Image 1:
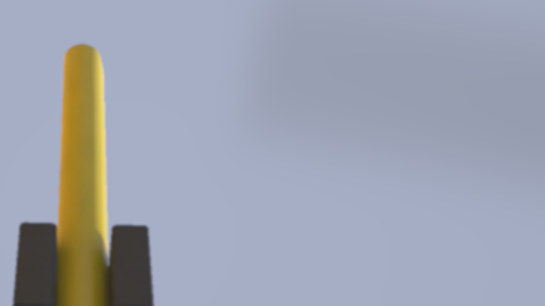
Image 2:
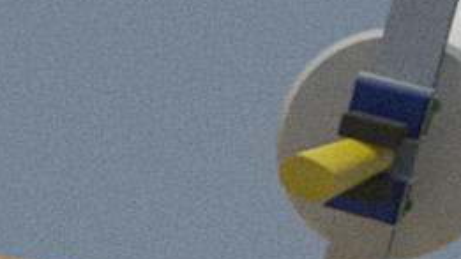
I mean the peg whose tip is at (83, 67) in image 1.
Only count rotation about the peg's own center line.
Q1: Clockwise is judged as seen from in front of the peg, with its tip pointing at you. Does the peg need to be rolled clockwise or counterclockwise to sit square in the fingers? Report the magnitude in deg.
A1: 12 degrees counterclockwise
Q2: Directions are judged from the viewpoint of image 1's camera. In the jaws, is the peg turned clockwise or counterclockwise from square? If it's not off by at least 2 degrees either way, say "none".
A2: counterclockwise
